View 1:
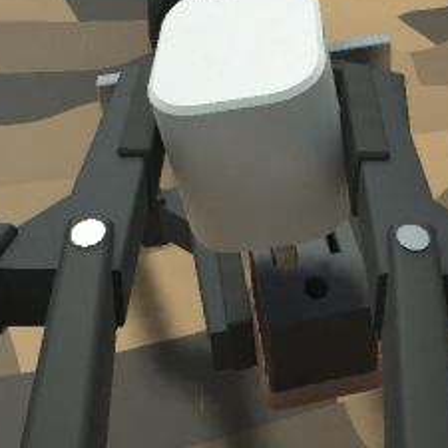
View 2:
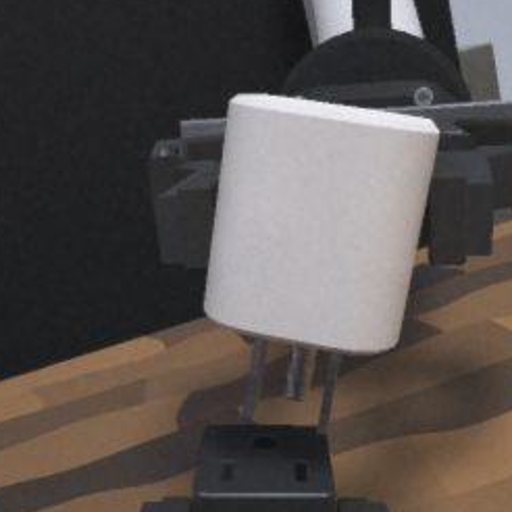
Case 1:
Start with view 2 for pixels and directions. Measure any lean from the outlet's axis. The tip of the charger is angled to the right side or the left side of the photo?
It is angled to the left side.
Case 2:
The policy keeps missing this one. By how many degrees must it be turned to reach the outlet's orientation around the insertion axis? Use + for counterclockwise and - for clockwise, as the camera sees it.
10°
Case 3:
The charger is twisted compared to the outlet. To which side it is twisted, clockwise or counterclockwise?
Clockwise
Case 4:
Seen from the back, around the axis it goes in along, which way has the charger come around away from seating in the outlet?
Clockwise
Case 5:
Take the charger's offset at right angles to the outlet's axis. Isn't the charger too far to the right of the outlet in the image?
Yes
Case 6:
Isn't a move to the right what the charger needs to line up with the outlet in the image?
No
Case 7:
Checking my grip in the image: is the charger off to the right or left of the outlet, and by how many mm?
Right, 4.7 mm
